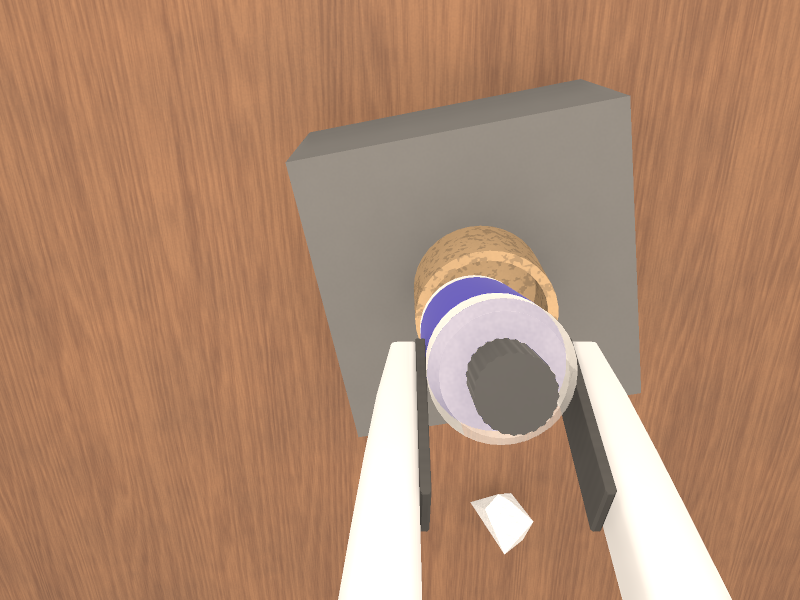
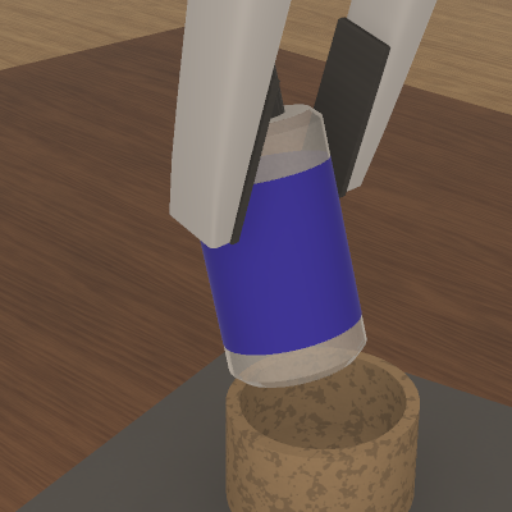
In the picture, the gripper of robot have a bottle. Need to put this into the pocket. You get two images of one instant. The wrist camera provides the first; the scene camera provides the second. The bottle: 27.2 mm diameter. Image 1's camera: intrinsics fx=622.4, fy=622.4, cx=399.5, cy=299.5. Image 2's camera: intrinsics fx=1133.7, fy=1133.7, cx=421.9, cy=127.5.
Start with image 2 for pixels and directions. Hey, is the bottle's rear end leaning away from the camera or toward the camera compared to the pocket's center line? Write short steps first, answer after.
If it were straight, the bottle would be seen about 58° from end-on
It's seen about 70° from end-on
Its rear end leans 70 - 58 = 12° away from the camera, so its leading end points toward the camera
Answer: away
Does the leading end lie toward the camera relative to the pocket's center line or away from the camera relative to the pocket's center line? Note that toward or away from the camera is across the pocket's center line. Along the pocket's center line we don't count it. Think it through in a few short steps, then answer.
Image 2: leading end at [300, 362], pocket at [323, 398]
Image 1: leading end at [472, 327], pocket at [486, 318]
Let g be the gap along the axis, d the offset away from image 2's camera, and s the offset to the right in image 2
s ≈ -4.8 mm
In image 2 it looks 6.9 mm out along the axis: 0.83 g + 0.56 d + 0.01 s = 6.9
In image 1 it looks -4.0 mm across the axis (right is positive): 0.91 d + 0.41 s = -4.0
Solving: g = 9.9 mm, d = -2.2 mm
Answer: toward
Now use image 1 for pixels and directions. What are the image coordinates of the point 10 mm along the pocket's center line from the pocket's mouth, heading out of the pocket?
[491, 335]
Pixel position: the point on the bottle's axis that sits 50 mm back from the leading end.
[505, 376]
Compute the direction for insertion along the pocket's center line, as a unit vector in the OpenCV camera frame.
[0.00, -0.41, 0.91]
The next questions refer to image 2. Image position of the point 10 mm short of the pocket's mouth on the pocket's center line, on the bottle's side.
[325, 355]
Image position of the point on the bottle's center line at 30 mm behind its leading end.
[269, 215]
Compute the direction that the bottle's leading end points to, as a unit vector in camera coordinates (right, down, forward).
[0.18, 0.97, 0.17]
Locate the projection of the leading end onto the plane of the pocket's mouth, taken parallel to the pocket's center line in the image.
[299, 404]
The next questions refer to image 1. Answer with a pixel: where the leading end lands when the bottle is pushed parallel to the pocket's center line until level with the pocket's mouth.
[469, 311]
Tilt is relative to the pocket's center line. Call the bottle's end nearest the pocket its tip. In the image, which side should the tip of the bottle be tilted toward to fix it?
Right
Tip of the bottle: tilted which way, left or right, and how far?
4° to the left
